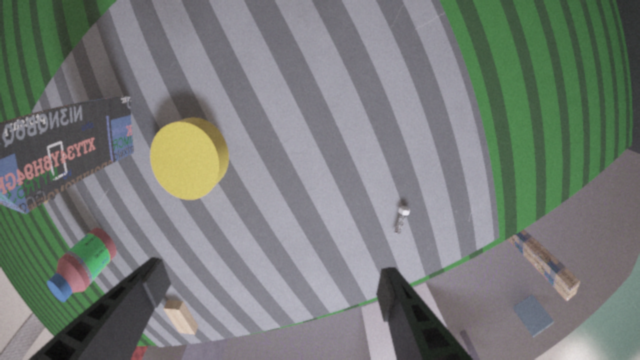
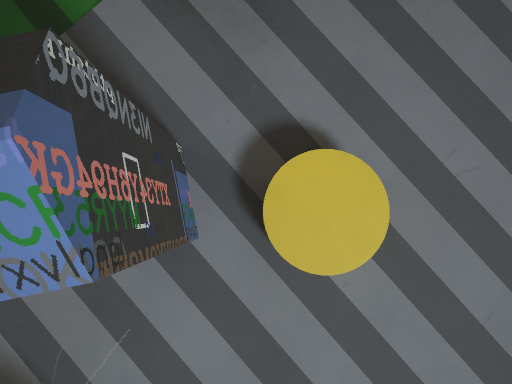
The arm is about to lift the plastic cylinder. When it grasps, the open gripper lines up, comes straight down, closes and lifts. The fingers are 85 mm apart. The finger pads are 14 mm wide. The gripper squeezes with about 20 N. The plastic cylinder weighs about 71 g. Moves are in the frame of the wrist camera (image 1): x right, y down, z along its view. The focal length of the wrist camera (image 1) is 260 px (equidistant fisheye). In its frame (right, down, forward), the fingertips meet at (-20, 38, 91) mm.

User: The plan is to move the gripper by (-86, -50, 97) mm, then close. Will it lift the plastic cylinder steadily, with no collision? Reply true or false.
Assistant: true

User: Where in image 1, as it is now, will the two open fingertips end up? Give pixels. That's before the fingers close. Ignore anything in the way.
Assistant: (145, 165) and (235, 164)

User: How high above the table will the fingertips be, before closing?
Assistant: 22 mm

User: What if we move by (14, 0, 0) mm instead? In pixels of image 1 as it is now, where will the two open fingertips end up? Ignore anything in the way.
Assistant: (197, 275) and (413, 278)

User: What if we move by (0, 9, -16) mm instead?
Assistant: (149, 306) and (386, 322)
